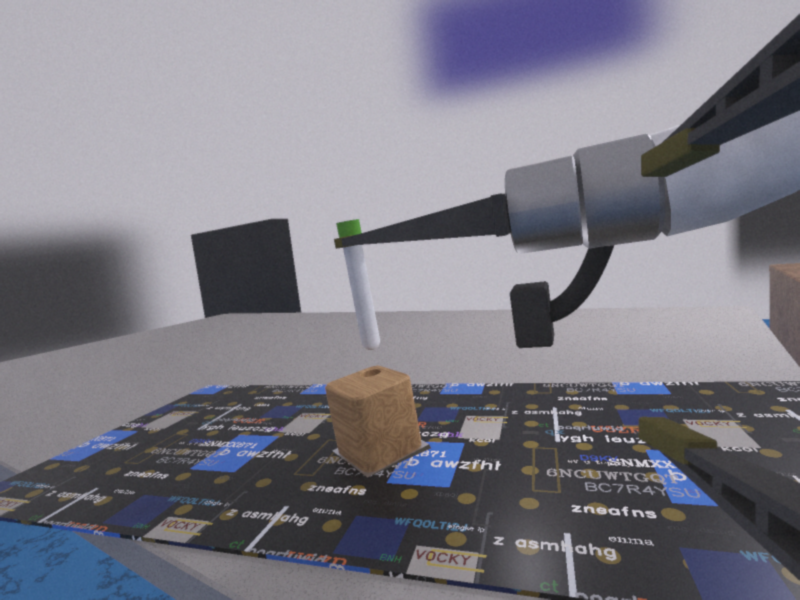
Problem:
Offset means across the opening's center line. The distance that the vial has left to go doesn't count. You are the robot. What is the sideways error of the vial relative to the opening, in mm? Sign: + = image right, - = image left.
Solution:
+4.7 mm
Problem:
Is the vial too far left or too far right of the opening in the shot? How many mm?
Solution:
Right, 4.7 mm
